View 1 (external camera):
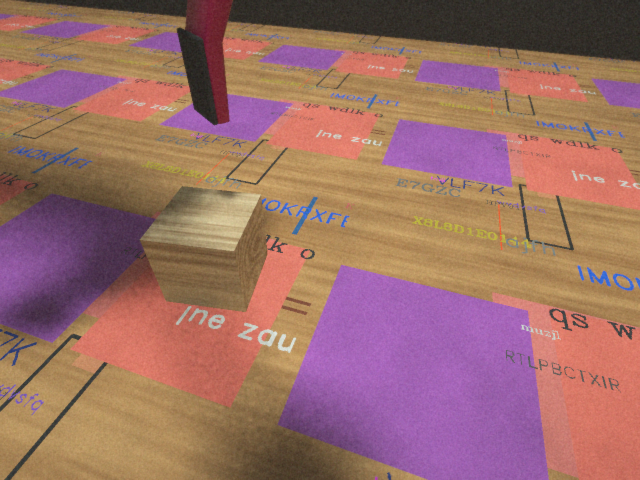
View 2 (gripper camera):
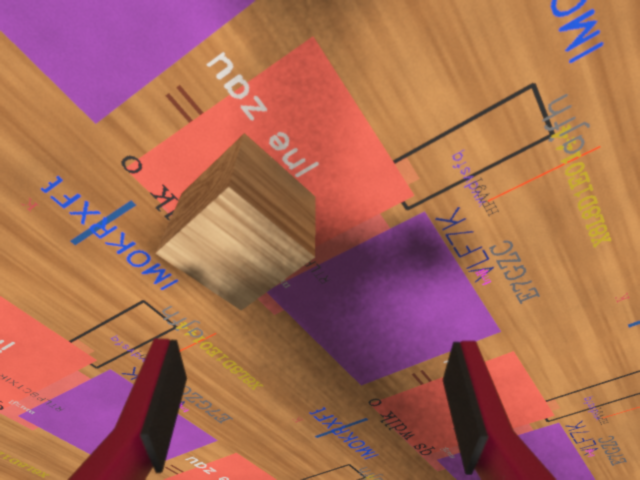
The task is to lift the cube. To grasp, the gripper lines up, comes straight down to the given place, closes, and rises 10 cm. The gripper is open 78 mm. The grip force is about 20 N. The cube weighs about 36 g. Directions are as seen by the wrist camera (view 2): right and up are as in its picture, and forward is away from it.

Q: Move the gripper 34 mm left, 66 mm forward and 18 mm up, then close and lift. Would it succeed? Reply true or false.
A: false
